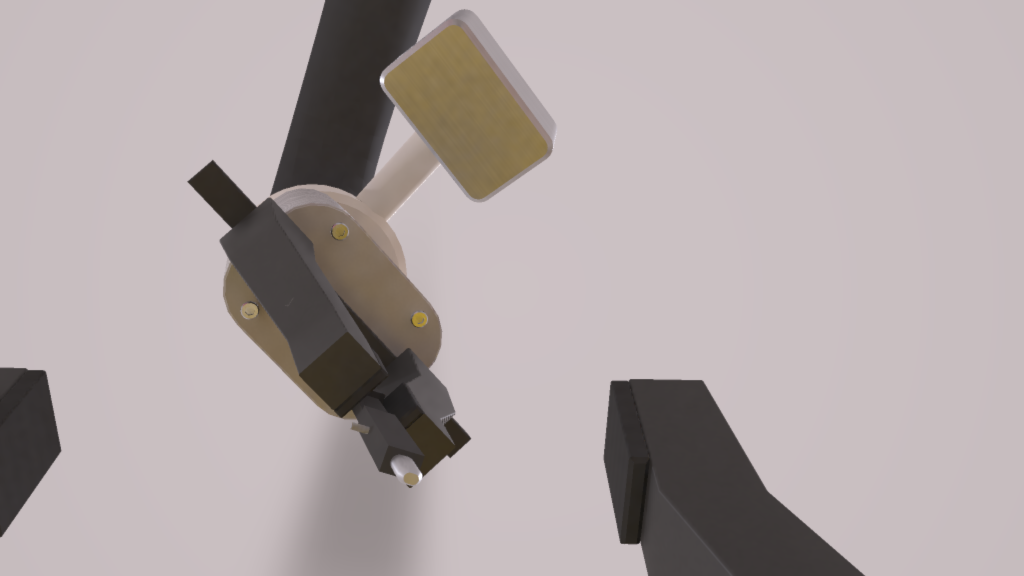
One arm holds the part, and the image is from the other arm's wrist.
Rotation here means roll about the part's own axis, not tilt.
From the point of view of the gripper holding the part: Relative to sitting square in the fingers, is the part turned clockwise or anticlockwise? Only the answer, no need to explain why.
Clockwise
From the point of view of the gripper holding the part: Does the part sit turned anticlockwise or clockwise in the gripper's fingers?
Clockwise
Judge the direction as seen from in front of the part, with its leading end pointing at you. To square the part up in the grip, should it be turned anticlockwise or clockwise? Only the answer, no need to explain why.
Clockwise
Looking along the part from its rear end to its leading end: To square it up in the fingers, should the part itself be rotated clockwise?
No
